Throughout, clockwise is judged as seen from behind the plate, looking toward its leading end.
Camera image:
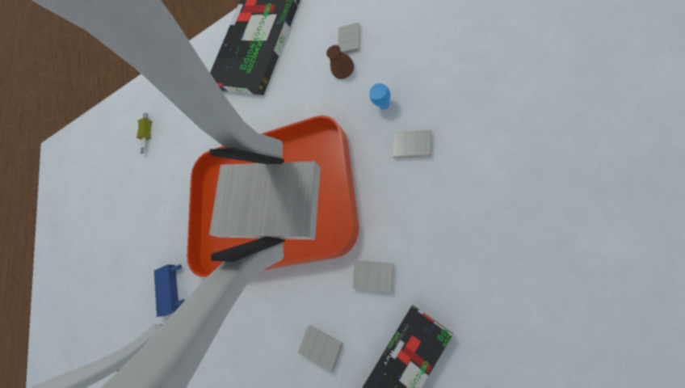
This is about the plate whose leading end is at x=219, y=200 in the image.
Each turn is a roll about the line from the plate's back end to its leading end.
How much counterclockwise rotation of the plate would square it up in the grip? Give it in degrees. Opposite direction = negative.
16
